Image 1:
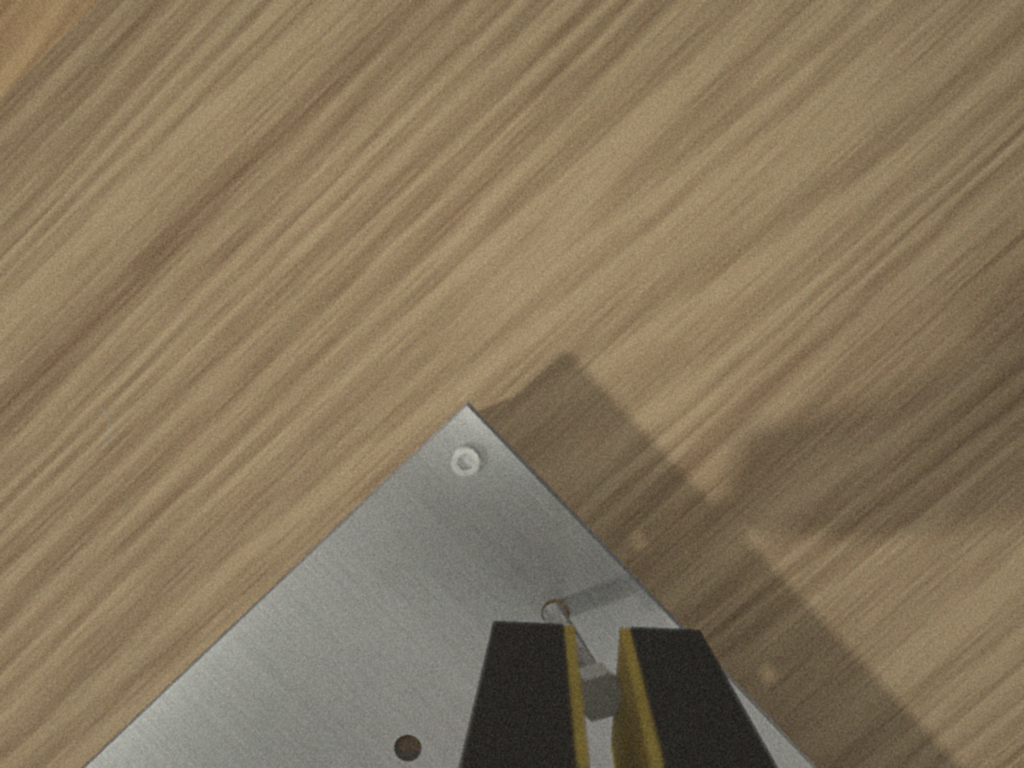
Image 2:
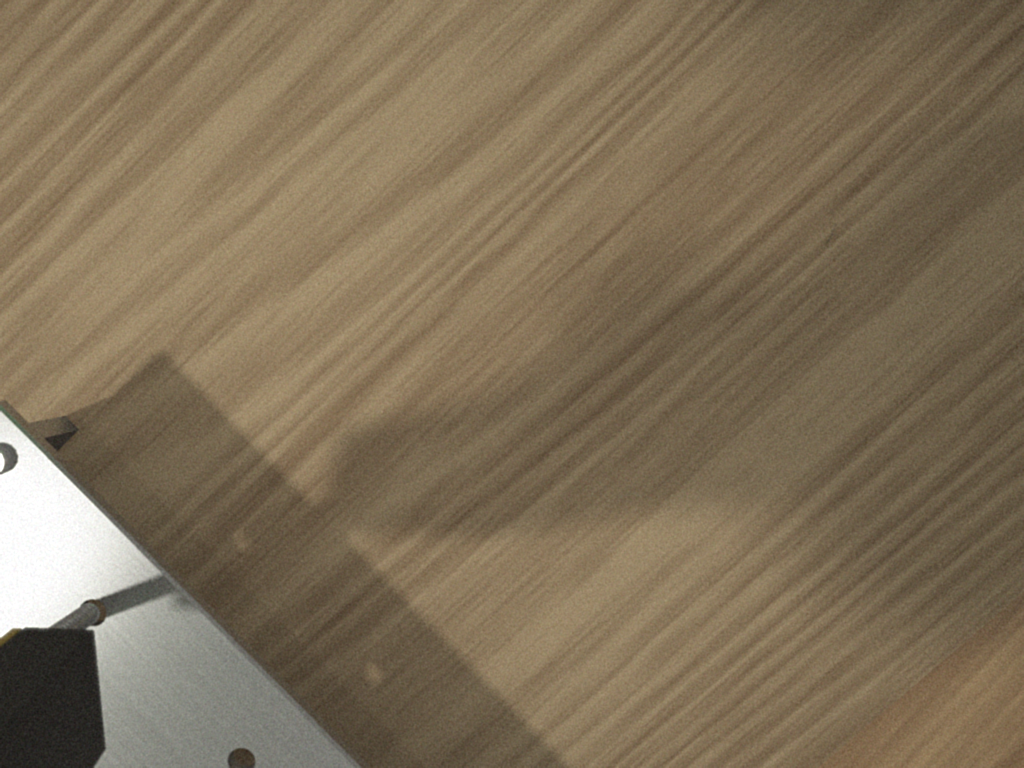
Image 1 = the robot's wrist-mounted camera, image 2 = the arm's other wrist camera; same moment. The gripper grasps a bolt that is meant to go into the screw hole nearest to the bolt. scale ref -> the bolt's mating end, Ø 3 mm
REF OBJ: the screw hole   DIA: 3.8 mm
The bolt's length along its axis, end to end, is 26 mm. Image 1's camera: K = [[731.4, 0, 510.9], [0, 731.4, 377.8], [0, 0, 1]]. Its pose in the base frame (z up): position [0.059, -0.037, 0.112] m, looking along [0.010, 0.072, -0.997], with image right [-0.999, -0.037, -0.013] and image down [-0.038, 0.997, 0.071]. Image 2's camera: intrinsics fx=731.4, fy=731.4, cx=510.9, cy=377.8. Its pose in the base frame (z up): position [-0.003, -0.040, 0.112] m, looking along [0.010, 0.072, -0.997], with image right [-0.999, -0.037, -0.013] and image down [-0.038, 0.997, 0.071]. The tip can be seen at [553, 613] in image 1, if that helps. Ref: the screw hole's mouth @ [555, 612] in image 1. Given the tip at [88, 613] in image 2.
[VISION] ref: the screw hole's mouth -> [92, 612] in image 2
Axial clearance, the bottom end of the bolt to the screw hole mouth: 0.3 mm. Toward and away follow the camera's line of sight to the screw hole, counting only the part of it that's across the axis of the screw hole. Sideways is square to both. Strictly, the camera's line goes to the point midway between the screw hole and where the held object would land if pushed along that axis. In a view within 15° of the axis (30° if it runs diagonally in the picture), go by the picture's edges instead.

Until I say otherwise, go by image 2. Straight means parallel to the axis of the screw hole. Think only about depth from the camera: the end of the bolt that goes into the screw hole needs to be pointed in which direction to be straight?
Toward the camera
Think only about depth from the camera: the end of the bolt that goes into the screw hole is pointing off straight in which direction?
Away from the camera
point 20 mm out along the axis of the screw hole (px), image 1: [564, 686]
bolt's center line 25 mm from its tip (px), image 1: [597, 693]
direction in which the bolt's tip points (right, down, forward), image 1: [-0.12, 0.00, 0.99]
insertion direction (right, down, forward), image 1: [0.01, -0.07, 1.00]
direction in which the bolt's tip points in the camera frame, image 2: [-0.12, 0.00, 0.99]
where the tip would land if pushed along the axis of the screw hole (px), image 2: [90, 612]
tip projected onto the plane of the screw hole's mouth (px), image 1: [553, 612]
